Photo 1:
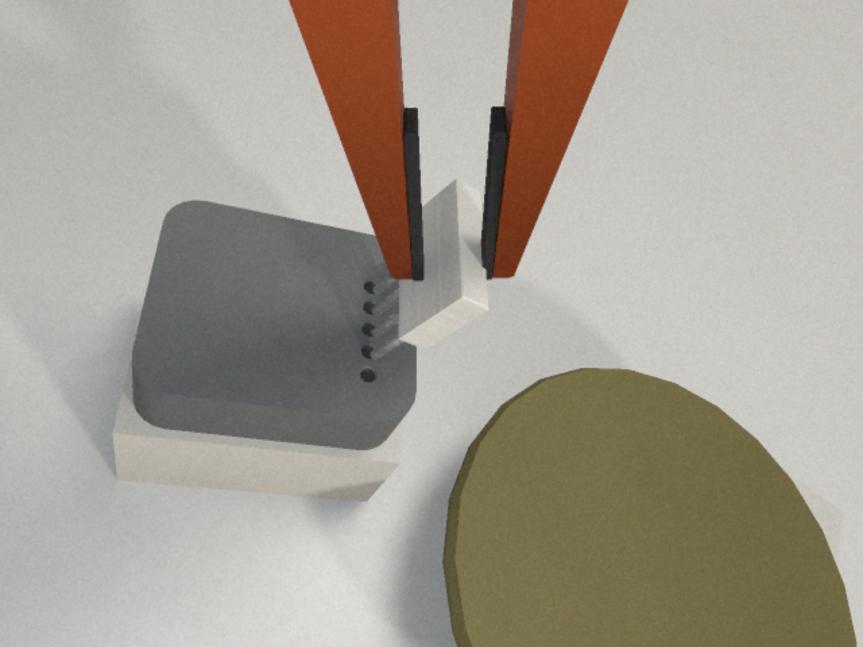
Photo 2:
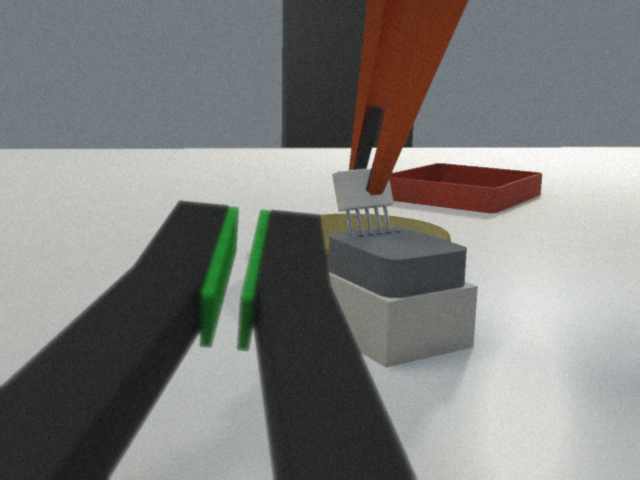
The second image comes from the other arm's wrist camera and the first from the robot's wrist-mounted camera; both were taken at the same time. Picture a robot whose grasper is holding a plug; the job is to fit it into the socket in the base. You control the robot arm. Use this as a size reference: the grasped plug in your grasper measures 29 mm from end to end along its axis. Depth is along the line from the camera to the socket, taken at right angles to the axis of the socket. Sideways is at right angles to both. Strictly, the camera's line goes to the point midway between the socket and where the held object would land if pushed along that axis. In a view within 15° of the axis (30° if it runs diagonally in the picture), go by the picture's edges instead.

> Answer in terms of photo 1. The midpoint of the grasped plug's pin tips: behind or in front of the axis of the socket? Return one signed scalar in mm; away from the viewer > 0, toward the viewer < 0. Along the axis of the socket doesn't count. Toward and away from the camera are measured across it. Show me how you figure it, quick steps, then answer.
Photo 1: leading end at (375, 311), socket at (369, 328)
Photo 2: leading end at (370, 232), socket at (379, 233)
Let g be the gap along the axis, d the offset away from photo 1's camera, and s the offset to the right in photo 1
s ≈ -0.6 mm
In photo 1 it looks 3.7 mm out along the axis: 0.55 g + 0.83 d = 3.7
In photo 2 it looks 0.3 mm out along the axis: 0.98 g - 0.05 d + 0.21 s = 0.3
Solving: g = 0.6 mm, d = 4.0 mm
Answer: 4.0
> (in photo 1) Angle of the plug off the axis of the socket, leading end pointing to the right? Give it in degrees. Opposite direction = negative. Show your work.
Leading end at (375, 311)
20 mm back along its center line: (439, 264)
If it were straight, that would be at (405, 254)
The difference has a component of 35.3 px to the right
At about 5.52 px/mm, that's 35.3 / 5.52 = 6.4 mm
Its upper end leans asin(6.4 / 20) = 19° that way, so its leading end points to the left
Answer: -19
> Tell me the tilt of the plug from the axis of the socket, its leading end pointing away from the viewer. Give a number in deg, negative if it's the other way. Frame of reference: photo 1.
-8
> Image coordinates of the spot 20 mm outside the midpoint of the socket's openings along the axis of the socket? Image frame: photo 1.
(399, 273)
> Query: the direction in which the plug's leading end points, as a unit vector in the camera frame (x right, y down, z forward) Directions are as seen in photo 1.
[-0.64, 0.42, 0.65]
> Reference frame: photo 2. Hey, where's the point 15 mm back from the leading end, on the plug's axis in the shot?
(365, 200)
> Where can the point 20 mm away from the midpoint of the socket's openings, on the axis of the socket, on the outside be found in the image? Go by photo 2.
(380, 190)
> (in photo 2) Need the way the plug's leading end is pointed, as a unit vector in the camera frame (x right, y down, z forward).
[0.17, 0.98, -0.07]
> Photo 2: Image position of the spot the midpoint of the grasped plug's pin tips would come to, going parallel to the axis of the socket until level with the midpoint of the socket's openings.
(370, 234)
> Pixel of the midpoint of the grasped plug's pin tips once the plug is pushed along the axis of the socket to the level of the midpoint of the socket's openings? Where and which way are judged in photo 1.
(374, 312)
